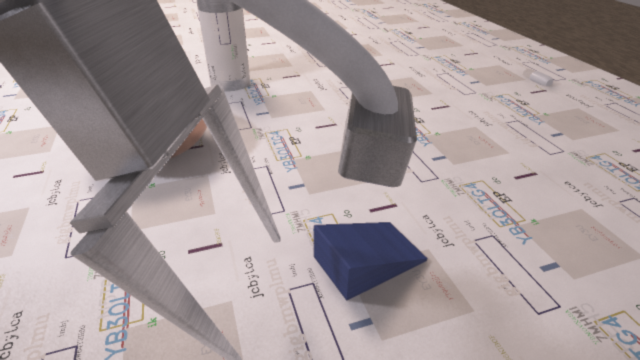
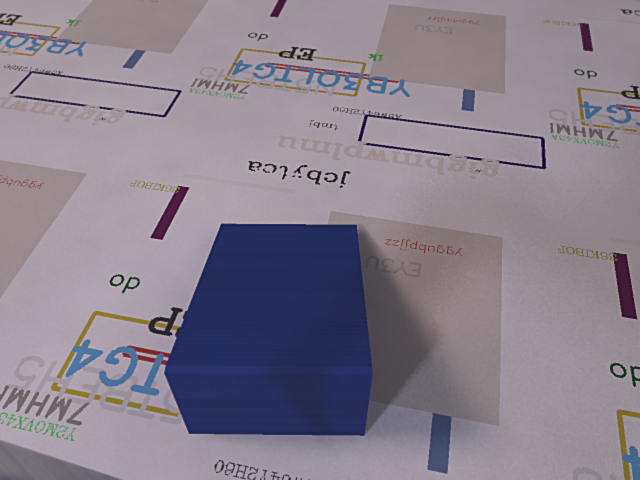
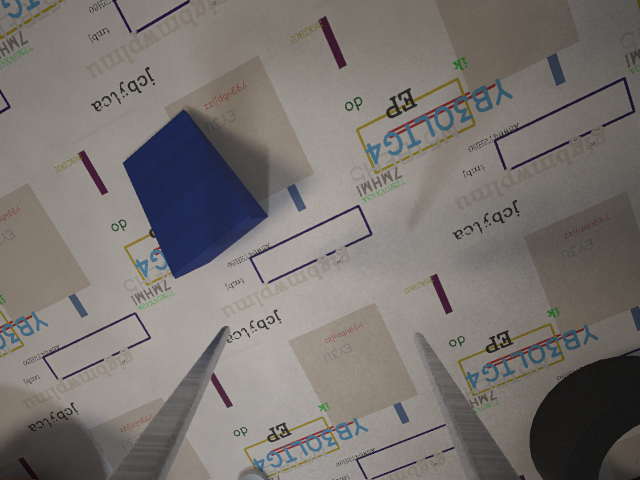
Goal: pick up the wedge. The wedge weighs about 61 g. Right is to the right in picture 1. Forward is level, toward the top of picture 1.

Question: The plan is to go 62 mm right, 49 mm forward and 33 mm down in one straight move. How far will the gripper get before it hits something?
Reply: About 34 mm
